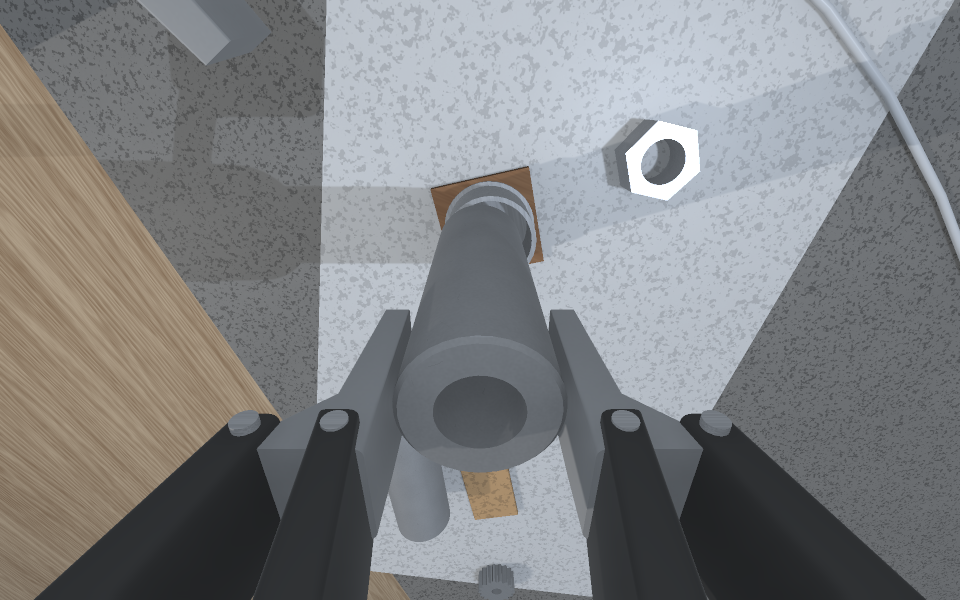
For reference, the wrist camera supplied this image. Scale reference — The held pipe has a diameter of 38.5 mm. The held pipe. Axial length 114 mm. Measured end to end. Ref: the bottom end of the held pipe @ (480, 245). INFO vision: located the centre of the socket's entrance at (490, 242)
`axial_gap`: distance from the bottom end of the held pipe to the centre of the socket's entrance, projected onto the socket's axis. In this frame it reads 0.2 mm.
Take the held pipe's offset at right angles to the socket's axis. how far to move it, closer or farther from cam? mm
closer, 1 mm
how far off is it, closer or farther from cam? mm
farther, 1 mm
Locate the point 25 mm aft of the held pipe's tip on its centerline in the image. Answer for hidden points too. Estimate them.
(480, 264)
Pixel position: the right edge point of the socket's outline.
(531, 240)
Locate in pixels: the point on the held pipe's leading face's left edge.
(439, 246)
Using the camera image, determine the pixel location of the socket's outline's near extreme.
(489, 201)
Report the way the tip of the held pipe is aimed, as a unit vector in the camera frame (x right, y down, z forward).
[0.00, -0.44, 0.90]
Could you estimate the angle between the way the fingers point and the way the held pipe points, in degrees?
0.0
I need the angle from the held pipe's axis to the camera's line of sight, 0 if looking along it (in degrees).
18.6
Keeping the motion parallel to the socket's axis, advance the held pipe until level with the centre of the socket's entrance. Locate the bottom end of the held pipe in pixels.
(480, 245)
